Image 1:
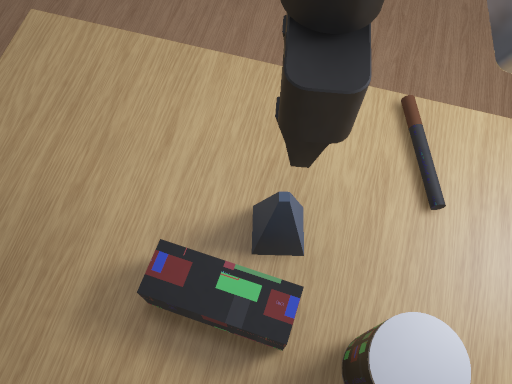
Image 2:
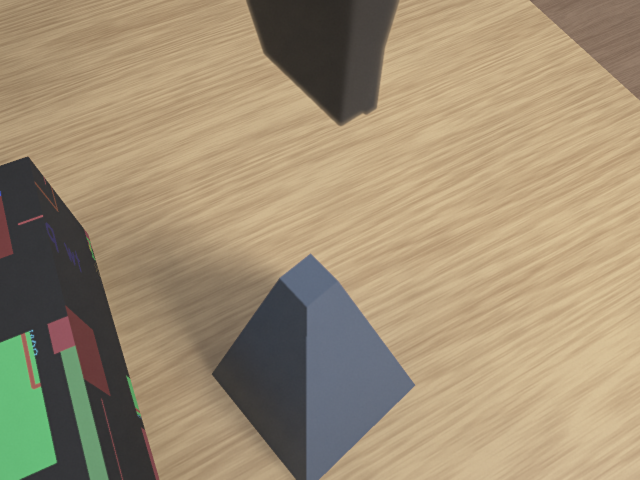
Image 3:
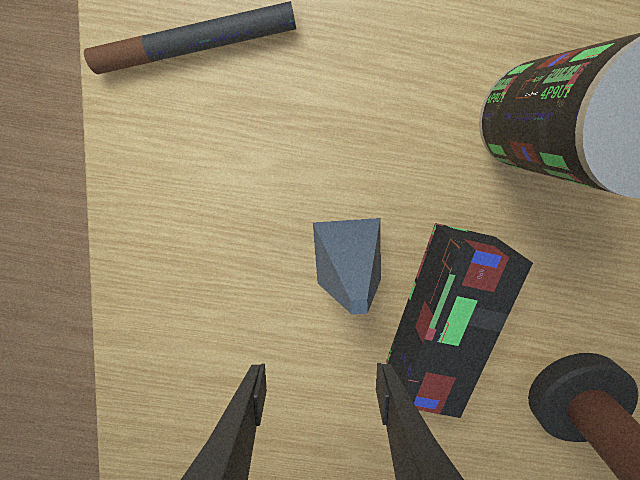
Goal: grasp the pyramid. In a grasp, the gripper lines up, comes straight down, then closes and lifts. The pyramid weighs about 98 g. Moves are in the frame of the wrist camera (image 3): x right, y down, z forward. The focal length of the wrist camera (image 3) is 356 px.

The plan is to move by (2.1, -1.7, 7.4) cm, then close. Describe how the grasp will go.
It's held firmly, and lifts cleanly.

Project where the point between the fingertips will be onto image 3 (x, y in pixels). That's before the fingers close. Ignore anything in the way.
(354, 302)

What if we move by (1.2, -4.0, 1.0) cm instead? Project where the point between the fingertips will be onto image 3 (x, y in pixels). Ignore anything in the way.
(348, 275)

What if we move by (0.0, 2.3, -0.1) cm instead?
(321, 434)

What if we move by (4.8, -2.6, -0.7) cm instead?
(443, 316)

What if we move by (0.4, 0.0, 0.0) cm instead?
(330, 376)
